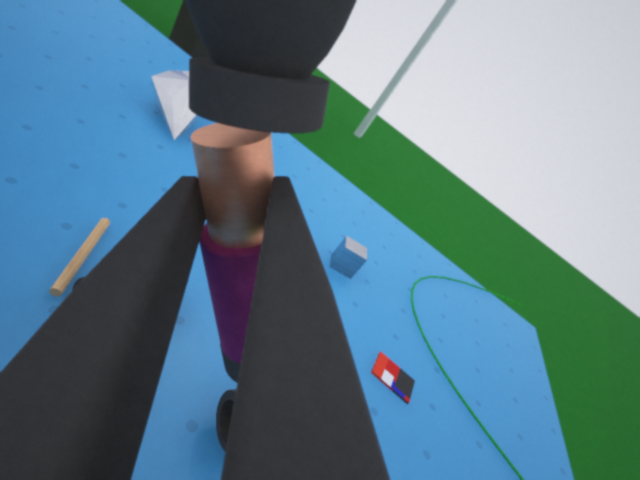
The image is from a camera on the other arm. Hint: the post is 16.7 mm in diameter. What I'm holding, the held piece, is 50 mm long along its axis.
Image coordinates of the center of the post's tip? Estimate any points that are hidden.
[231, 133]
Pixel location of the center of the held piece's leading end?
[257, 115]
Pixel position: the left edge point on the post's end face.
[190, 136]
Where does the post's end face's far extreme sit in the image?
[231, 121]
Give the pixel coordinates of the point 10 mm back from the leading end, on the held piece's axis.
[262, 61]
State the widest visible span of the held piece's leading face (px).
134 px
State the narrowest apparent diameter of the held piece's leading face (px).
27 px
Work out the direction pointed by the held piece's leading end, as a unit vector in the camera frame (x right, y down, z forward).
[-0.16, 0.88, 0.45]
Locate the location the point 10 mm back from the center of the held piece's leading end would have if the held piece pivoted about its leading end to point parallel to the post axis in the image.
[252, 61]
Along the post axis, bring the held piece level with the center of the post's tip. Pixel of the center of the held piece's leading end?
[259, 138]
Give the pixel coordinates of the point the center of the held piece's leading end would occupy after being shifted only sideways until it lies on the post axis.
[228, 111]
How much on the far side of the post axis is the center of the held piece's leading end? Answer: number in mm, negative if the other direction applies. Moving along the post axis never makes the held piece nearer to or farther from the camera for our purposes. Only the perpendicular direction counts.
-4.5
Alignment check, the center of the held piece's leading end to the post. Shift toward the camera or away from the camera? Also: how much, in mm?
away, 4.5 mm
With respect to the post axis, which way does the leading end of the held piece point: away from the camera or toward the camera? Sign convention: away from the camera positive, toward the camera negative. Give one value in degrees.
-4.4
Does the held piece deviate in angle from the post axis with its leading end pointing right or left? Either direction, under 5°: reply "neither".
left
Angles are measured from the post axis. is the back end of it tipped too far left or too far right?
right
